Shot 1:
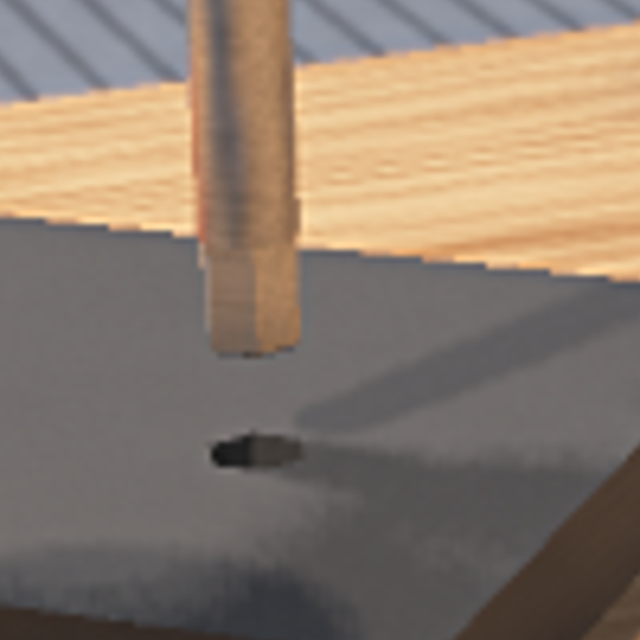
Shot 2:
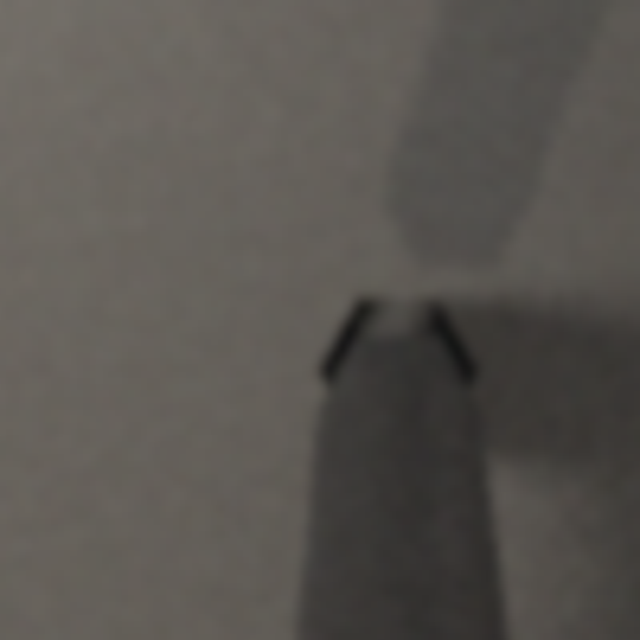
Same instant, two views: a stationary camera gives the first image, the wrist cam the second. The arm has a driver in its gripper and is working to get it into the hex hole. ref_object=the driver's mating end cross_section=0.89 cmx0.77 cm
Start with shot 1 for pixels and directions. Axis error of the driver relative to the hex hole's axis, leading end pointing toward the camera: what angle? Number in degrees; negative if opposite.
0
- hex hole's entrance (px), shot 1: [257, 452]
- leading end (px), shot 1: [253, 343]
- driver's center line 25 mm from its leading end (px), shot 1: [241, 64]
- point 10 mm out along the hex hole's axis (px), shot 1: [253, 343]
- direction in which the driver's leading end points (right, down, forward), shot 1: [0.02, 0.96, 0.29]
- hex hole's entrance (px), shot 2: [398, 371]
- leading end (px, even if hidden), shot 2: [398, 410]
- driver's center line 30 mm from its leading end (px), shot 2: [401, 572]
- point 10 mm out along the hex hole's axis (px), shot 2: [399, 412]
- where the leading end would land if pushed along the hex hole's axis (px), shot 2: [398, 369]
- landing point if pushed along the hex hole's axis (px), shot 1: [258, 451]
